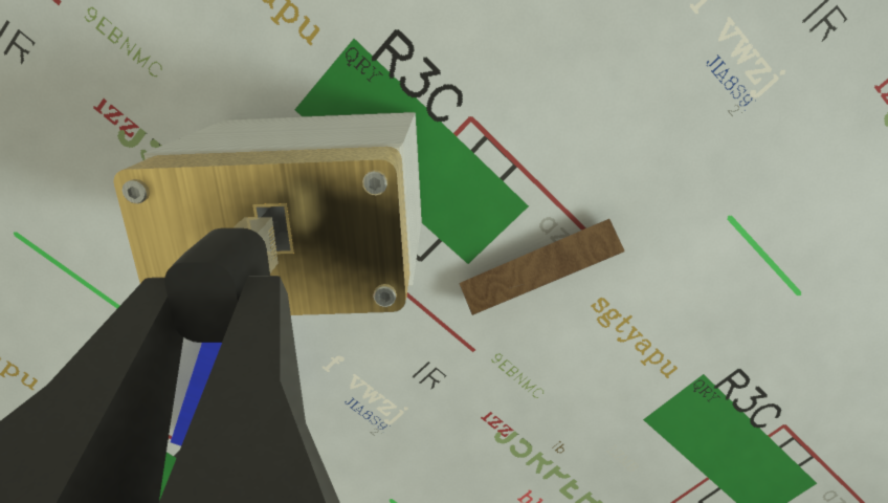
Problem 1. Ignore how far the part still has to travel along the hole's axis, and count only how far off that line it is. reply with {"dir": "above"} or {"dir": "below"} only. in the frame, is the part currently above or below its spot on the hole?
{"dir": "above"}
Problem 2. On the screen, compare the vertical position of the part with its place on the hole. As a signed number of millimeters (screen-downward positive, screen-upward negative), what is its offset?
-1.0 mm
